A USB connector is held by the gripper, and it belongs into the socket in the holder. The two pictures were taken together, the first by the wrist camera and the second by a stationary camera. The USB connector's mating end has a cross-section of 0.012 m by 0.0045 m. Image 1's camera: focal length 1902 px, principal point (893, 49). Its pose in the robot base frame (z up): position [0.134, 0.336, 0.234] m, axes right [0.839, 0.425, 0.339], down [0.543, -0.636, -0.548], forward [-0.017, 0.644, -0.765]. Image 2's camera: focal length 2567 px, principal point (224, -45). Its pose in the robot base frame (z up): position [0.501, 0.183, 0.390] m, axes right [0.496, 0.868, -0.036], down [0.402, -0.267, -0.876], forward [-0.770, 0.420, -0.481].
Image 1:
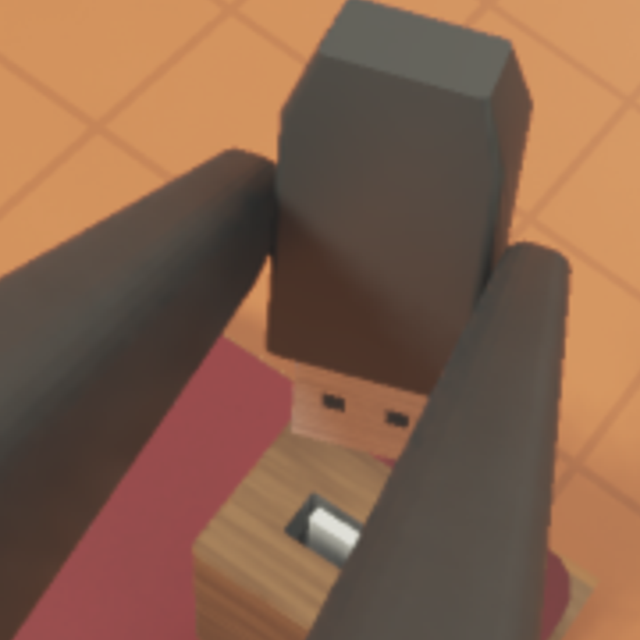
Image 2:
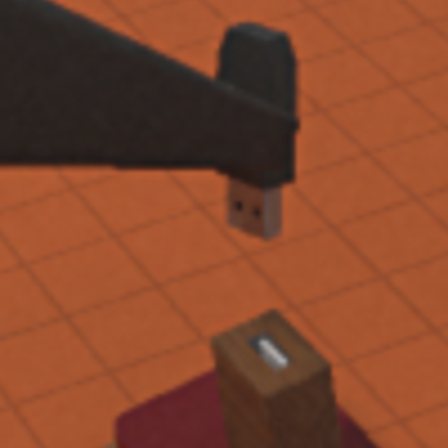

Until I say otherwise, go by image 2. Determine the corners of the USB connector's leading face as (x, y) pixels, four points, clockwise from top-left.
(225, 226), (240, 221), (281, 236), (266, 242)
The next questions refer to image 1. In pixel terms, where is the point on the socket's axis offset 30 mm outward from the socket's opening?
(370, 451)
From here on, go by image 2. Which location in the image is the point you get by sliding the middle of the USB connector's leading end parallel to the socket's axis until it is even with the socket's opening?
(271, 347)
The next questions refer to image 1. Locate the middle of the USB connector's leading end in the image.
(369, 431)
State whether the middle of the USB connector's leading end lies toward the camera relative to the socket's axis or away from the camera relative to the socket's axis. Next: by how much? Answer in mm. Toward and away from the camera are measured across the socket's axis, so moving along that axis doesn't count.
away, 1 mm
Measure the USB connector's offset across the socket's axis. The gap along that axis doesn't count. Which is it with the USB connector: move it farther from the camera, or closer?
Move it closer to the camera, 1 mm.
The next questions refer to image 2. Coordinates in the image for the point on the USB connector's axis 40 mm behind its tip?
(257, 50)
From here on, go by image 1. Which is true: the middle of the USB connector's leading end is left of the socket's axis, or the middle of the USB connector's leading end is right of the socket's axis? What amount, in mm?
0 mm
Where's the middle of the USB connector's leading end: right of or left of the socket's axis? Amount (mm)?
0 mm
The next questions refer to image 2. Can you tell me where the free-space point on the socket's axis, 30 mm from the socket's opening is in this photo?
(253, 242)
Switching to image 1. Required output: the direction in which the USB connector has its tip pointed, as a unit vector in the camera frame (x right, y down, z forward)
[-0.25, 0.73, 0.64]
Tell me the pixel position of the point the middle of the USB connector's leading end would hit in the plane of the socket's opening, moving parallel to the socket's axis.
(347, 533)
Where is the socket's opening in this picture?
(350, 545)
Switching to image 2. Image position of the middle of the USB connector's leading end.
(253, 231)
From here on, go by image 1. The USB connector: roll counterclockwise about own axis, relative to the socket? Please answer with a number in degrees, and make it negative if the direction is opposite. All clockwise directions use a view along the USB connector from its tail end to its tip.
16
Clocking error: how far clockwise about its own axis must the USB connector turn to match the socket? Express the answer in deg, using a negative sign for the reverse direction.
16
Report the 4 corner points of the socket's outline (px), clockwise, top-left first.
(312, 490), (417, 559), (387, 601), (281, 531)
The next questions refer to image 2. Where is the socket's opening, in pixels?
(269, 351)
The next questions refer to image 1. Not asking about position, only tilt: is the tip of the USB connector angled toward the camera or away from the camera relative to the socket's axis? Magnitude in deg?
toward, 18°
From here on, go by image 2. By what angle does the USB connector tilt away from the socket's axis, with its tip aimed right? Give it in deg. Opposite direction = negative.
-9
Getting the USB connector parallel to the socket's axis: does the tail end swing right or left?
left
